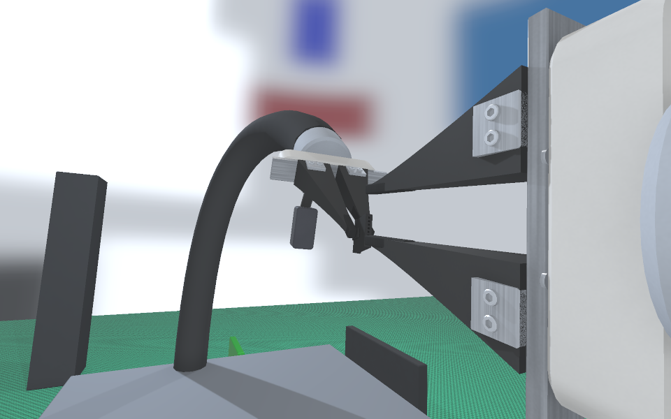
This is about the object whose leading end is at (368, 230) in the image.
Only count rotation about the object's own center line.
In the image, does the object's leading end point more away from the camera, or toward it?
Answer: Toward
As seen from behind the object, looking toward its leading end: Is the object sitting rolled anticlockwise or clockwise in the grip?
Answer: Anticlockwise
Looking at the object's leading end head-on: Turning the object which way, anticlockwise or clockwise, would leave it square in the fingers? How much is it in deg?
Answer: Anticlockwise, 5.3°
